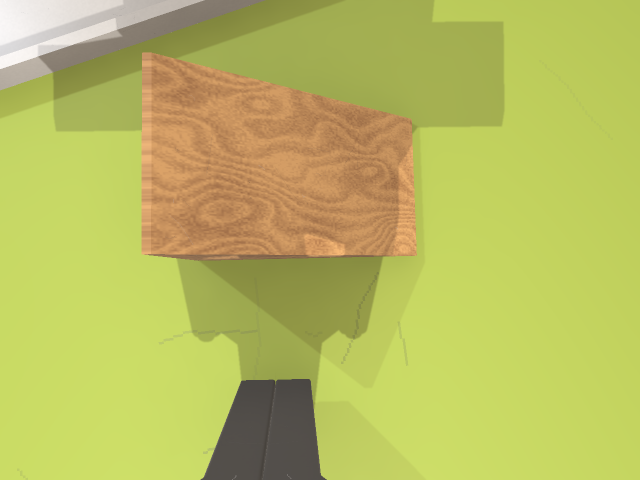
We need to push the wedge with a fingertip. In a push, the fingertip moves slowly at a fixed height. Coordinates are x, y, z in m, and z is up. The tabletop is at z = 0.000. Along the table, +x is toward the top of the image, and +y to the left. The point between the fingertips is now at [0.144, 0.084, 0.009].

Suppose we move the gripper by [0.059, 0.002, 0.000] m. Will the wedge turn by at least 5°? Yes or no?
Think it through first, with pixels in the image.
The push goes from [276, 416] to [270, 211].
In the image, it goes mostly up.
The center of mass is at [269, 180]. Projected to the push's height, it's at [271, 185].
The push's line passes through the center of mass.
Pushing up, through the center of mass, slides it with almost no turn.
Answer: No
